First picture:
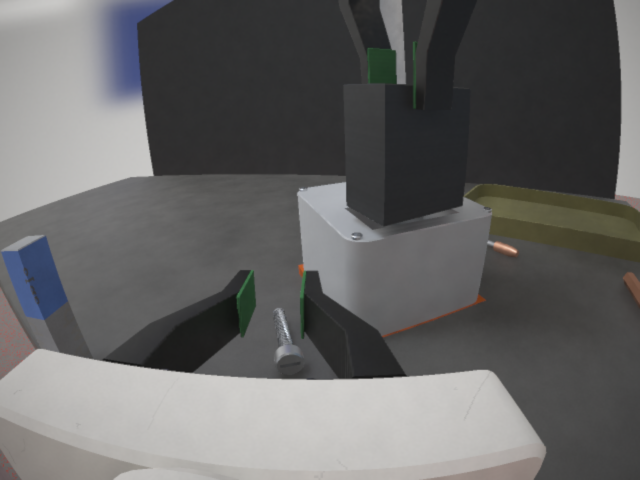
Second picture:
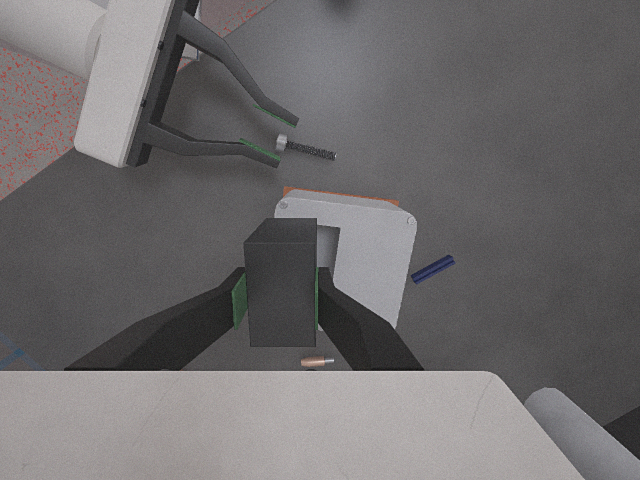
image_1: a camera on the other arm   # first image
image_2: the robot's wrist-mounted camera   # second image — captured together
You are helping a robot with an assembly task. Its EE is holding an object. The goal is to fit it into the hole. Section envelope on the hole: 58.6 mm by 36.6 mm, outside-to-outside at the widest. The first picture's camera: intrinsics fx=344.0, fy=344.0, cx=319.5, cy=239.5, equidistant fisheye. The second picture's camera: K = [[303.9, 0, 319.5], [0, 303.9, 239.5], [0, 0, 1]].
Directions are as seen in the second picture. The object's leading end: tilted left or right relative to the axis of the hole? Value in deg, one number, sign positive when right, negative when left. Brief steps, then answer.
Leading end at (292, 257)
50 mm back along its center line: (284, 285)
If it were straight, that would be at (285, 285)
The difference has a component of 0.8 px left
At about 1.86 px/mm, that's 0.8 / 1.86 = 0.4 mm
Its rear end leans asin(0.4 / 50) = 0° that way
Final answer: 0
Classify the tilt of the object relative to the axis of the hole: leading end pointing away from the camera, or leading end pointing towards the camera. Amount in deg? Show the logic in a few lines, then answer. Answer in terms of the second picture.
Leading end at (292, 257)
50 mm back along its center line: (284, 285)
If it were straight, that would be at (285, 285)
The difference has a component of 0.7 px away from the camera
At about 1.73 px/mm, that's 0.7 / 1.73 = 0.4 mm
Its rear end leans asin(0.4 / 50) = 0° that way
Final answer: 0°
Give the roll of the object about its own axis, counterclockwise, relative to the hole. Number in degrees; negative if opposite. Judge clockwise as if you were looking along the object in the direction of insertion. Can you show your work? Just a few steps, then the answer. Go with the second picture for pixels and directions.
Across its leading end, its midline runs from (269, 257) to (316, 257)
Matched to the hole, that would run from (269, 254) to (315, 259)
So it's rolled about 7° counterclockwise
Final answer: 7
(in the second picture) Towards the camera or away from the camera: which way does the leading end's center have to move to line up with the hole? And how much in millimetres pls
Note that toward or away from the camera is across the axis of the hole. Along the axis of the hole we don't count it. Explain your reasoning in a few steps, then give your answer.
The second picture: leading end at (292, 257), hole at (310, 263)
The first picture: leading end at (406, 206), hole at (402, 210)
Let g be the gap along the axis, d the offset away from the second picture's camera, and s the offset to the right in the second picture
s ≈ -12.9 mm
In the second picture it looks -3.6 mm out along the axis: 0.32 g + 0.94 d + 0.09 s = -3.6
In the first picture it looks 2.3 mm out along the axis: 0.94 g + 0.18 d + 0.29 s = 2.3
Solving: g = 7.4 mm, d = -5.1 mm
Final answer: Away, 5.1 mm
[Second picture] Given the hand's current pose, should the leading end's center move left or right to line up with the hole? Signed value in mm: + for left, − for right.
-12.9
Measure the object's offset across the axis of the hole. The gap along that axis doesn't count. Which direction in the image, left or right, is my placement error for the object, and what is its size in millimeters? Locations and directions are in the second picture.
Left, 12.9 mm
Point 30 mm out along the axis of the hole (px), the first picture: (403, 160)
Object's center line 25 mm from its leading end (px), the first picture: (407, 161)
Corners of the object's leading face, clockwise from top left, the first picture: (347, 206), (422, 190), (461, 206), (383, 226)
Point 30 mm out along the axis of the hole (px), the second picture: (309, 278)
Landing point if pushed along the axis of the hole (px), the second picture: (293, 254)
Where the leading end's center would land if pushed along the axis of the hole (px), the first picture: (405, 218)
